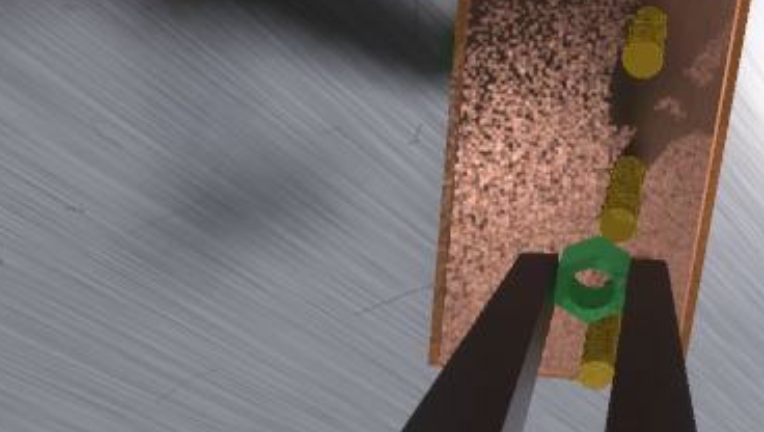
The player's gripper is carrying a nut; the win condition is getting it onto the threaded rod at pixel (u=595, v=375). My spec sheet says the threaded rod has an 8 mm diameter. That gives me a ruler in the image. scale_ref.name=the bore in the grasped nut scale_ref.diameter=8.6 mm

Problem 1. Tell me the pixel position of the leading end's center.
(595, 267)

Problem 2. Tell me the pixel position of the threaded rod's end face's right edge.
(613, 378)

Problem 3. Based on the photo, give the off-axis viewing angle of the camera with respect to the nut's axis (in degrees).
34.4

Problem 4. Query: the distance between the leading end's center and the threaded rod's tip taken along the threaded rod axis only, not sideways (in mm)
10

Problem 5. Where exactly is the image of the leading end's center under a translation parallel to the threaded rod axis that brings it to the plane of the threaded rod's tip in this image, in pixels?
(601, 238)

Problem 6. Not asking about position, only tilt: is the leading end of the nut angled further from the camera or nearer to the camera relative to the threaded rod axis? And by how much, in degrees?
0.0 deg

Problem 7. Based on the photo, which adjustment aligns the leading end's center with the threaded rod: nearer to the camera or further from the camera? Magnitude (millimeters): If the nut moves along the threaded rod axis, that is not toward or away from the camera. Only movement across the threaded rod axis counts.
33 mm further

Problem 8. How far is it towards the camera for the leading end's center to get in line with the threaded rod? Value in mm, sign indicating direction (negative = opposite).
-33
